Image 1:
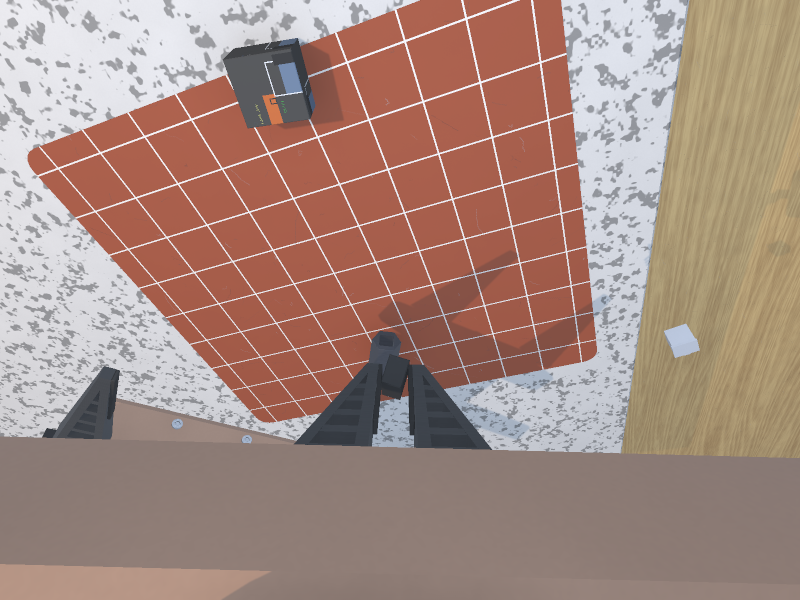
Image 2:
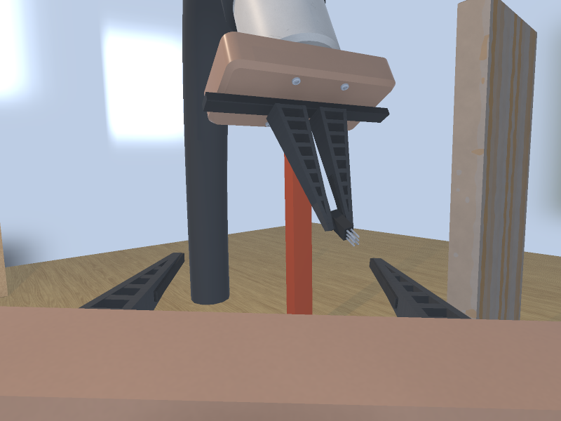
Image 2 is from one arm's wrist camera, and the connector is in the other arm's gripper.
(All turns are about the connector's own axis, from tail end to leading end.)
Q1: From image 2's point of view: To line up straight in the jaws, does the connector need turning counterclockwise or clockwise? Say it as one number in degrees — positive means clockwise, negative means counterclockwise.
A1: +16
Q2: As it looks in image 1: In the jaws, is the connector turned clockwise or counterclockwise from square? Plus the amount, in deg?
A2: Clockwise, 16 degrees
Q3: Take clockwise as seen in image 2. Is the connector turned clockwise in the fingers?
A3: No
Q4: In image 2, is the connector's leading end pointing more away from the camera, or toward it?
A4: Toward
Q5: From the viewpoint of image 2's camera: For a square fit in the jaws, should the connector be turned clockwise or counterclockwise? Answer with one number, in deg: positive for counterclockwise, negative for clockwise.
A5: -16
